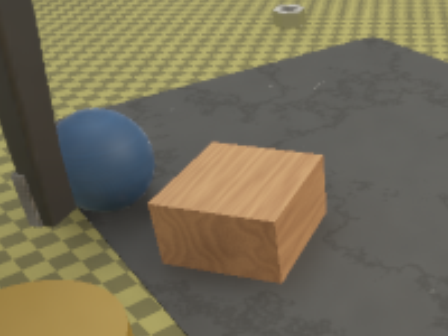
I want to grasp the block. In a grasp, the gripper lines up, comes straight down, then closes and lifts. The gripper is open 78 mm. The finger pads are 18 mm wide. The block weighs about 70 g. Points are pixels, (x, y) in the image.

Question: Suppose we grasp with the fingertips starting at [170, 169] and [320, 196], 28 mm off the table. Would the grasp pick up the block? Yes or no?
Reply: Yes
